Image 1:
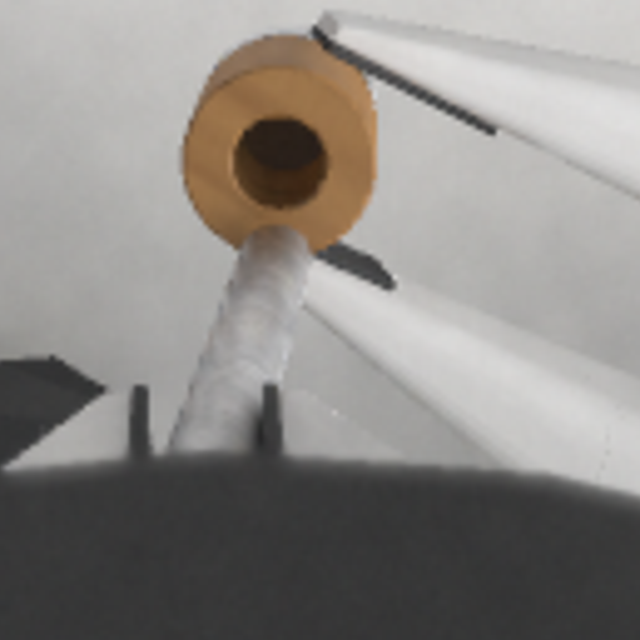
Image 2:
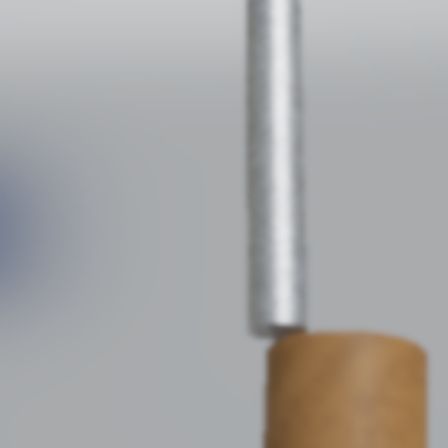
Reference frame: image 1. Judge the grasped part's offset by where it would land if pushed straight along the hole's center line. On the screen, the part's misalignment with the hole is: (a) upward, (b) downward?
(b) downward

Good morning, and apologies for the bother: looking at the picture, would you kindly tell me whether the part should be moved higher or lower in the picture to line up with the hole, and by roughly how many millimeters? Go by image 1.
Higher, by 8.0 mm

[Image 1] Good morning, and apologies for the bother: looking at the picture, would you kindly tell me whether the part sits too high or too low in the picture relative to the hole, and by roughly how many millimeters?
Too low, by 8.0 mm

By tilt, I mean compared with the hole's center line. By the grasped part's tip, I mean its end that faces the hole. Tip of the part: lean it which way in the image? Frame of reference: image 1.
Left

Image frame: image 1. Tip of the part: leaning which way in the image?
Right

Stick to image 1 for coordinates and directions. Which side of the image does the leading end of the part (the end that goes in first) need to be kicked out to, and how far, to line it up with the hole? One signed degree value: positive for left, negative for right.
3°

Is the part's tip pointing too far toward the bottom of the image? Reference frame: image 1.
No

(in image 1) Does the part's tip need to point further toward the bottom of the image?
Yes

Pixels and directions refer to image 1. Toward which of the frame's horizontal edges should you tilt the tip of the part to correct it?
Toward the bottom edge
